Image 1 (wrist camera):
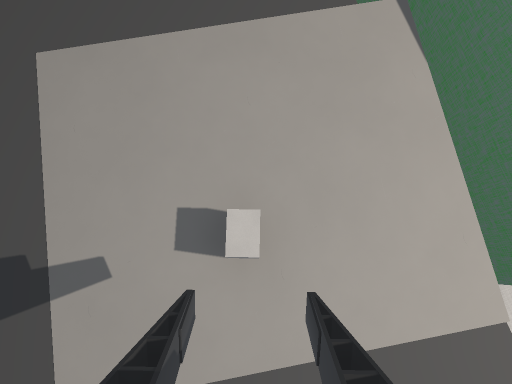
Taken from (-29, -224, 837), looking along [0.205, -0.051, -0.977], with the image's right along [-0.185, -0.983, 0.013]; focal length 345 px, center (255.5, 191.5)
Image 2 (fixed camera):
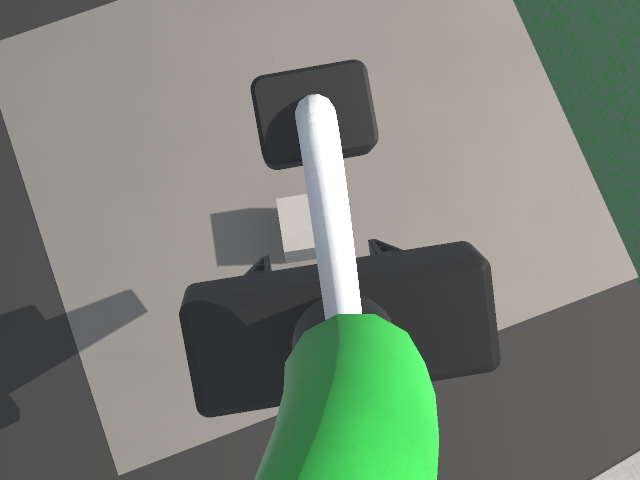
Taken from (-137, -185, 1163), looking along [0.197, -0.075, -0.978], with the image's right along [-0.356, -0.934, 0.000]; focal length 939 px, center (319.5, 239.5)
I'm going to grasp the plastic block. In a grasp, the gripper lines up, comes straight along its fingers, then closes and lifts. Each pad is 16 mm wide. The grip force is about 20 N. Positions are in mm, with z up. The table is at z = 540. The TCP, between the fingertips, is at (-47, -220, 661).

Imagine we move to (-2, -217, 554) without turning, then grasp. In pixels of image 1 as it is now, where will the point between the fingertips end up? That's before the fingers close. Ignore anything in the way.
(236, 234)

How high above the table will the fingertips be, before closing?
14 mm

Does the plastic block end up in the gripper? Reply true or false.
true
